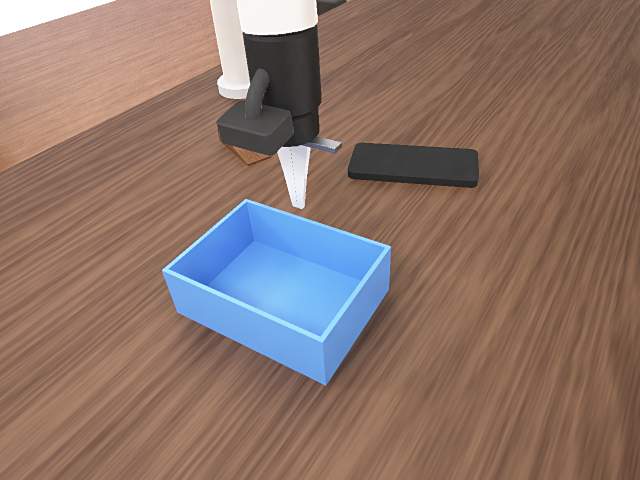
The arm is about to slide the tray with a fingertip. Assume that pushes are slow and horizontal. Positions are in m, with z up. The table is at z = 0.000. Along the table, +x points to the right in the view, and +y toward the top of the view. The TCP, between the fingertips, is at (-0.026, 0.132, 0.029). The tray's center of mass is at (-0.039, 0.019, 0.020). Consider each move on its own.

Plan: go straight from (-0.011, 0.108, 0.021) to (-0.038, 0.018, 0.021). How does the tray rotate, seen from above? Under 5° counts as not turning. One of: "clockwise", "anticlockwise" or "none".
none

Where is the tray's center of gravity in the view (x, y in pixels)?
(281, 286)

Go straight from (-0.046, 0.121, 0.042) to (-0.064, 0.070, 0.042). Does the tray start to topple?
No

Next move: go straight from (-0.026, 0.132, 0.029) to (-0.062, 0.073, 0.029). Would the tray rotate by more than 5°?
Yes.

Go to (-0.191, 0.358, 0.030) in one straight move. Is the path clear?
Yes

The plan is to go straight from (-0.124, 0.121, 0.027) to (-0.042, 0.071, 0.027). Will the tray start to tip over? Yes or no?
No

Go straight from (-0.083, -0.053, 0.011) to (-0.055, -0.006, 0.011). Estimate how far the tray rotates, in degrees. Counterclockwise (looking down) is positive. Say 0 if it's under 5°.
0

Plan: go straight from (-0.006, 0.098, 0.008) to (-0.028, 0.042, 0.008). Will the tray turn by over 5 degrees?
No

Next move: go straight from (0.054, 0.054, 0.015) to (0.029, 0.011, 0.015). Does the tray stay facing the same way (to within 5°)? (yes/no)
no

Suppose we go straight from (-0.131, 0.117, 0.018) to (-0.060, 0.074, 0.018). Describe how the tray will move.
It slides, and turns clockwise by about 10° (seen from above).

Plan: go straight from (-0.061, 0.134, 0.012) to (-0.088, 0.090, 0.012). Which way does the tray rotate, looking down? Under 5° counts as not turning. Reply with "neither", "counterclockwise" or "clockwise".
counterclockwise

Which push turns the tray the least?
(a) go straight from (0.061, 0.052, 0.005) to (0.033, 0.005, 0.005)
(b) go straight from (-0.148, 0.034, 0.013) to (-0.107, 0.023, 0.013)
(b)

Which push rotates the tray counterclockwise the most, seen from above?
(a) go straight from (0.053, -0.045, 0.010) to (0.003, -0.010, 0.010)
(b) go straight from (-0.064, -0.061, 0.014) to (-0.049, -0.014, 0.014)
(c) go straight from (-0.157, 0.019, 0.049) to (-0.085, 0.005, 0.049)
(c)

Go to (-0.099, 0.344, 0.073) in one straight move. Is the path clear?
Yes
